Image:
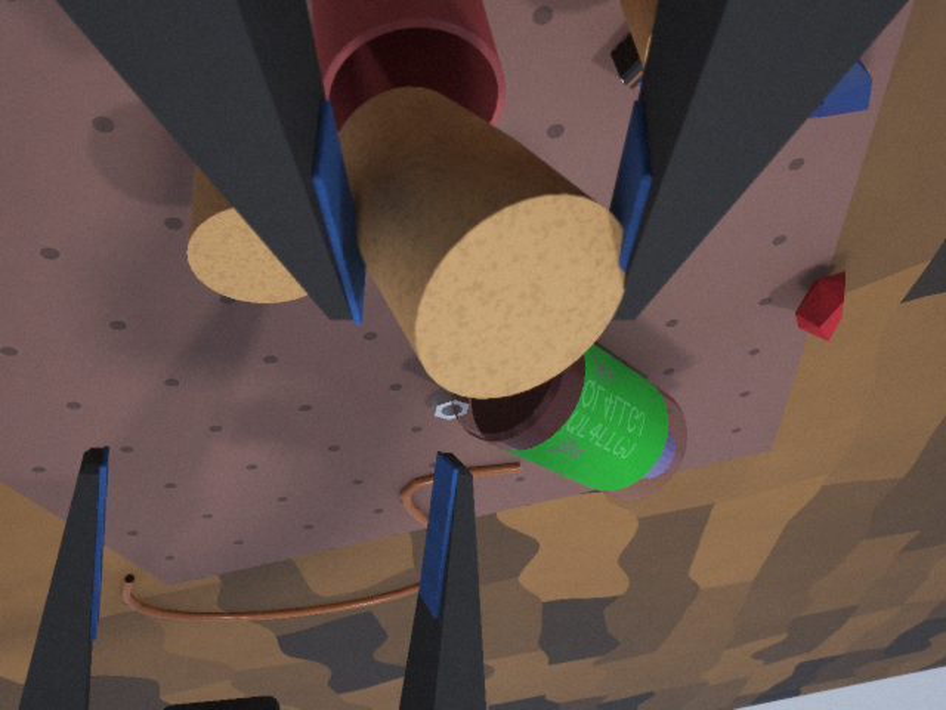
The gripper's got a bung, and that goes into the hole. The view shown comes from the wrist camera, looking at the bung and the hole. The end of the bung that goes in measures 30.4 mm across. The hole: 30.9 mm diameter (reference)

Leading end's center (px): (402, 160)
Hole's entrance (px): (414, 102)
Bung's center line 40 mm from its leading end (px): (512, 287)
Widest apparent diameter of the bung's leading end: 151 px
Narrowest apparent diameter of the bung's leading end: 128 px
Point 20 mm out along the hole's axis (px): (429, 180)
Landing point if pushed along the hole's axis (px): (392, 101)

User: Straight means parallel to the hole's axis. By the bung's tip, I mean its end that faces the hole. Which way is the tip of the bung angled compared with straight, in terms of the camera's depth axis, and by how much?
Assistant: Away from the camera, 13°

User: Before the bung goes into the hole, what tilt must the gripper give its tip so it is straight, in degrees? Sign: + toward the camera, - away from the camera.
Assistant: +13°

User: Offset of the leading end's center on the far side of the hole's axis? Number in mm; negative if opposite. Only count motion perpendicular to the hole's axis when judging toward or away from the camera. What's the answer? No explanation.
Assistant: -1.1

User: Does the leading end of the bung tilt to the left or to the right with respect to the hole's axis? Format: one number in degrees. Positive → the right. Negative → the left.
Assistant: -18

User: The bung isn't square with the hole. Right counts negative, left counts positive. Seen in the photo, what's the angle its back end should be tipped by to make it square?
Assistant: 18°
